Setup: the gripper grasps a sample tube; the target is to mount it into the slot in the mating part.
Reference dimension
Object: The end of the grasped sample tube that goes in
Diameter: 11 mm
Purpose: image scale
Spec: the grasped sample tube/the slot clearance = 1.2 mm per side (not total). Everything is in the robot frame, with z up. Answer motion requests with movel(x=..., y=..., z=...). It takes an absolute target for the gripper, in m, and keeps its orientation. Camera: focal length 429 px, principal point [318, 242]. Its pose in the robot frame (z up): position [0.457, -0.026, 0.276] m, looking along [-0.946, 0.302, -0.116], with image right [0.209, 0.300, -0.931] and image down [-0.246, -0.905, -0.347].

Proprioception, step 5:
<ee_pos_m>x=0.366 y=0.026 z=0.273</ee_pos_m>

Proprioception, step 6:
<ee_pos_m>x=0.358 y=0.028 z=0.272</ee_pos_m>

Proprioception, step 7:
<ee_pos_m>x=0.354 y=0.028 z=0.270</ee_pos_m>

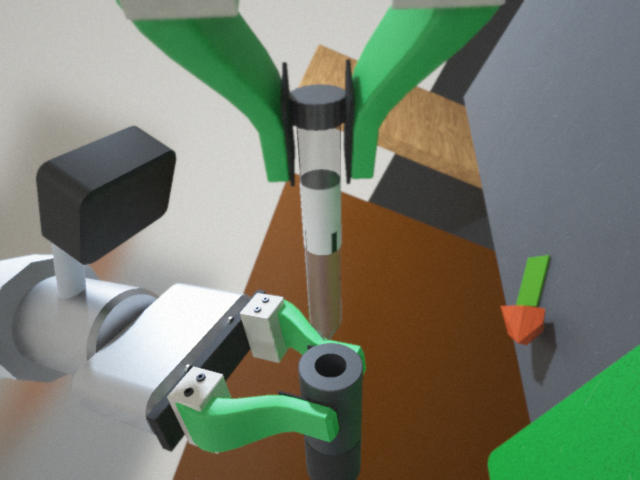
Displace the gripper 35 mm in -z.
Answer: movel(x=0.354, y=0.028, z=0.235)
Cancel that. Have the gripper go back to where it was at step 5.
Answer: movel(x=0.366, y=0.026, z=0.273)
